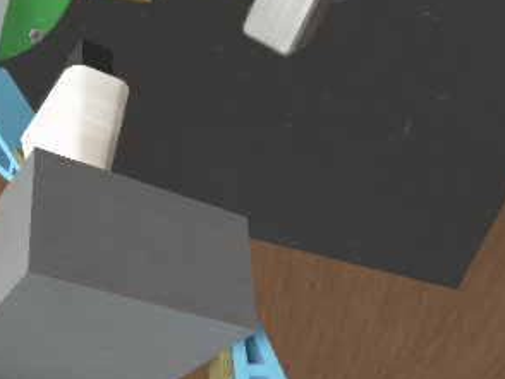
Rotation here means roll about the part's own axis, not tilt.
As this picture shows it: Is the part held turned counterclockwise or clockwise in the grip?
Clockwise
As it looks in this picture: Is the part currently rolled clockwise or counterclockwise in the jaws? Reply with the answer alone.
Clockwise
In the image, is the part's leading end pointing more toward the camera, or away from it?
Away
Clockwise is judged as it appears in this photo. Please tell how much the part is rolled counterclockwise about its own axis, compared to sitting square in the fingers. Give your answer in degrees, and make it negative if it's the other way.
-28
